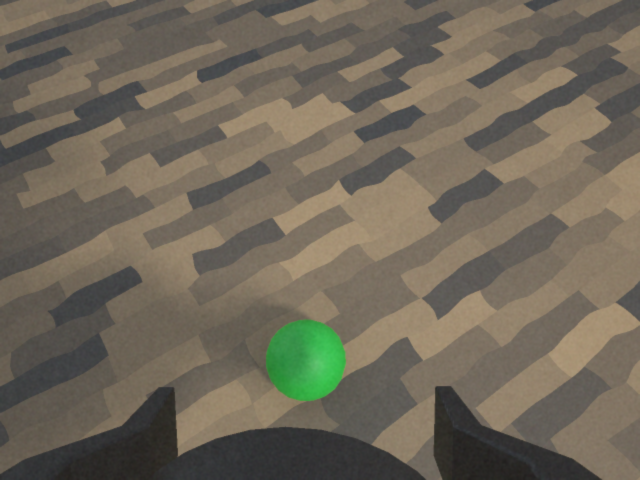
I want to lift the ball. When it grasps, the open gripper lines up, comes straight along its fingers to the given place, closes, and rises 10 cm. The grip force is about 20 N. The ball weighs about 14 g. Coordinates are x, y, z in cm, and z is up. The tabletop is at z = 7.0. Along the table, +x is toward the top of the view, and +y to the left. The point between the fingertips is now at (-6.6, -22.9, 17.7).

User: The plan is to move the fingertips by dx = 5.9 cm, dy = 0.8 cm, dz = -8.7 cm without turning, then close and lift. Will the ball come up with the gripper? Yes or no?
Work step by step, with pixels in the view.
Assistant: Open fingertips: (226, 350) and (369, 350)
Their height above the table: 1.9 cm
Way in: clear.
The fingers overlap it by 1.9 cm from their tips.
Width at the pads: 3.4 cm
Once gripped, the pads press on it head-on.
Weight: about 14 g
Center of mass: (305, 359)
The pads can hold that.
Answer: Yes

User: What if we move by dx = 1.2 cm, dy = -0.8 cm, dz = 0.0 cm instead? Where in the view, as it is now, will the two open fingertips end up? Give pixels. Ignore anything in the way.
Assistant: (212, 374) and (457, 374)

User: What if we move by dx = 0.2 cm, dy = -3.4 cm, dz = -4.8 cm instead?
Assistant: (317, 461) and (516, 461)

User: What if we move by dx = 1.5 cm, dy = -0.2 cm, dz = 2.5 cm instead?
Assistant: (171, 322) and (454, 321)

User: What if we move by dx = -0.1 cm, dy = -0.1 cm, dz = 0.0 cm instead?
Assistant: (177, 428) and (437, 427)

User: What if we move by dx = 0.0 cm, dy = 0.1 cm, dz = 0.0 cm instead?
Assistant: (173, 422) and (431, 421)

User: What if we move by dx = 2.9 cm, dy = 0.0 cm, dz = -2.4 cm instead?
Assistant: (208, 353) and (410, 352)
